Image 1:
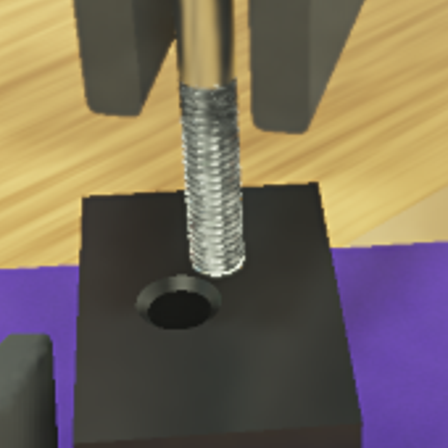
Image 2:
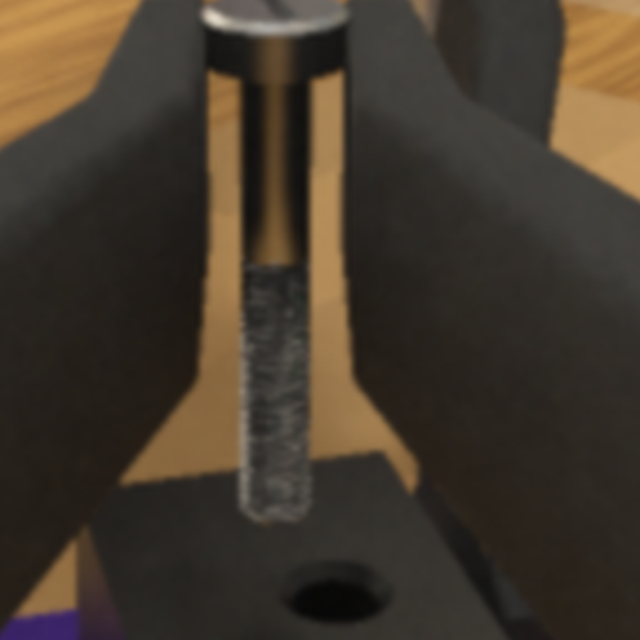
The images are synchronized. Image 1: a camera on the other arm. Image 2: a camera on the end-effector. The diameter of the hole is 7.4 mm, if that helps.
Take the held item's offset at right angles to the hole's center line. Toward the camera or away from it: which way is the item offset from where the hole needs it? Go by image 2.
Away
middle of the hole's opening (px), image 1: (178, 302)
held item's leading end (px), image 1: (217, 260)
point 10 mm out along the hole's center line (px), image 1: (172, 231)
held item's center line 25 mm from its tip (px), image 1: (206, 58)
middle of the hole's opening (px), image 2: (335, 591)
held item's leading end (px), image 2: (275, 507)
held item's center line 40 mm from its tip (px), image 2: (275, 54)
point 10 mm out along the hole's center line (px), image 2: (337, 489)
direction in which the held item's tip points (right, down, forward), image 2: [0.00, 0.95, 0.32]
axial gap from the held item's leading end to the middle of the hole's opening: 7.5 mm
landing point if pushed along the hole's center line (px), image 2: (274, 583)
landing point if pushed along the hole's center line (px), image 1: (220, 313)

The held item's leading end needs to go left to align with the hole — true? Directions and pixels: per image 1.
yes

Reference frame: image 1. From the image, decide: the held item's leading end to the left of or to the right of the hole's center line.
right
